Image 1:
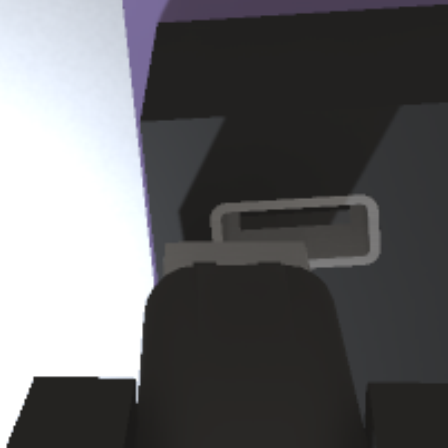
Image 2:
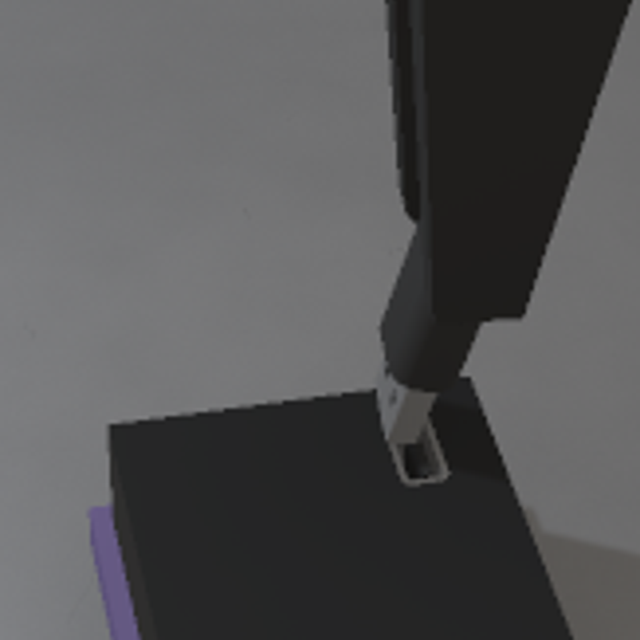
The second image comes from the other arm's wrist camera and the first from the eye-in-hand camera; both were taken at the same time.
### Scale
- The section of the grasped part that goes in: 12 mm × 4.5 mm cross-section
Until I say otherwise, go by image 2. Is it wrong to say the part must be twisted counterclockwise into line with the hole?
No

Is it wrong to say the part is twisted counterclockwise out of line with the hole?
Yes

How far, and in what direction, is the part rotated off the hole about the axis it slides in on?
5 degrees clockwise

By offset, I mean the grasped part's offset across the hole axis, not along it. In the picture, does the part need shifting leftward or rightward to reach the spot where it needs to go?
It needs shifting rightward.

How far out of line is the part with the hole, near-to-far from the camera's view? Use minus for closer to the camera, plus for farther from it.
+5 mm

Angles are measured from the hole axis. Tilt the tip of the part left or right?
Right

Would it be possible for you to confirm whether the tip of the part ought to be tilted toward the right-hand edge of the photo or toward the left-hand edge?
It ought to be tilted toward the right-hand edge.

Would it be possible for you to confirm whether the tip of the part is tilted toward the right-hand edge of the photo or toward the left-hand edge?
It is tilted toward the left-hand edge.
